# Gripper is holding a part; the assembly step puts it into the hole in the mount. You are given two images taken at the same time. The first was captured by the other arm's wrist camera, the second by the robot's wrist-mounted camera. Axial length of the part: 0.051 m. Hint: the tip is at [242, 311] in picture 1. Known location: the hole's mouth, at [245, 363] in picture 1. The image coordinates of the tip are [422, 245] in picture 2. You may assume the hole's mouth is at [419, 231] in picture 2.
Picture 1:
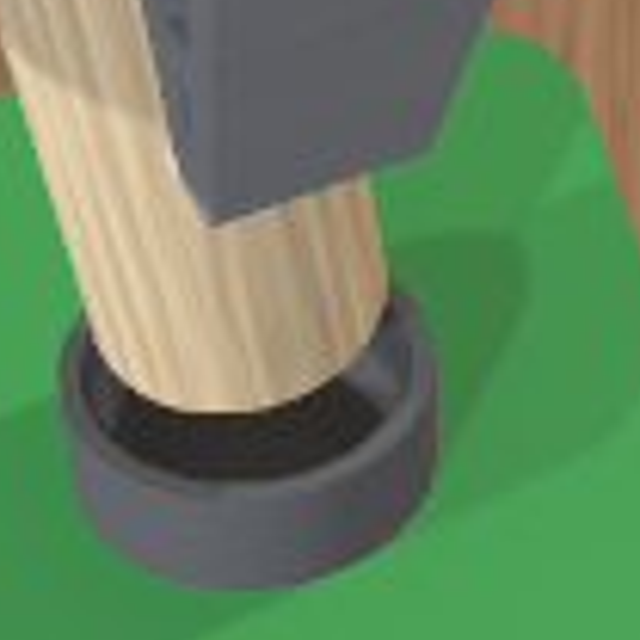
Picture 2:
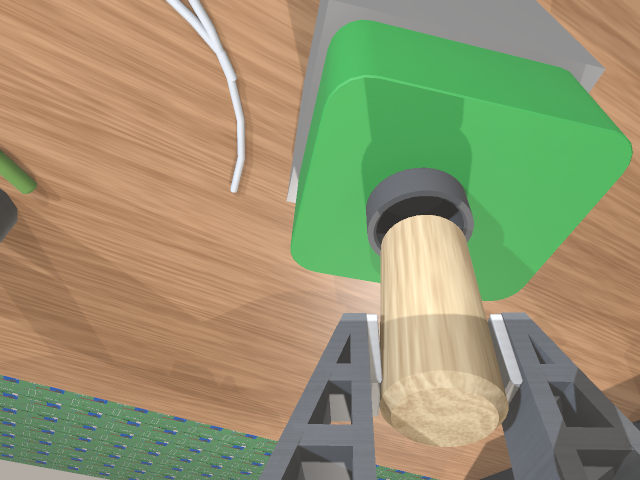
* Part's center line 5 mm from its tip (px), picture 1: [231, 268]
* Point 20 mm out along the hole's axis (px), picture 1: [228, 165]
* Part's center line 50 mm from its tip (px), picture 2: [442, 412]
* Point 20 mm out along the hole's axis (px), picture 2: [429, 287]
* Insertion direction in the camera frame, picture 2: [0.04, -0.70, 0.71]
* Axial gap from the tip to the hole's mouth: 5.4 mm
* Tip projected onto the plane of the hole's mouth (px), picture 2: [420, 232]
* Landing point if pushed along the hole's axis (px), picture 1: [246, 361]
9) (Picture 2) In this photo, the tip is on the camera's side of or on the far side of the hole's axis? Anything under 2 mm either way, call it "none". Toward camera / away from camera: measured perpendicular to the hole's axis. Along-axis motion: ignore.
none
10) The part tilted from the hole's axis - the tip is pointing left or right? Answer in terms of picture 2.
Right
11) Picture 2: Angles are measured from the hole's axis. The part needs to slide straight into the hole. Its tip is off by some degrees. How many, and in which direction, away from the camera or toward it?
9 degrees, away from the camera.
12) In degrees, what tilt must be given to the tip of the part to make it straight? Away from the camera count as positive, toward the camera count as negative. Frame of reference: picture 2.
-9°
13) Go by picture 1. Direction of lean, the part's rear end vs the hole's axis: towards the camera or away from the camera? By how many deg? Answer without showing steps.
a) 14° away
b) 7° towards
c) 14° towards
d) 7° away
b
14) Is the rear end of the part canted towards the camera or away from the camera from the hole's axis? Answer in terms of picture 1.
Towards
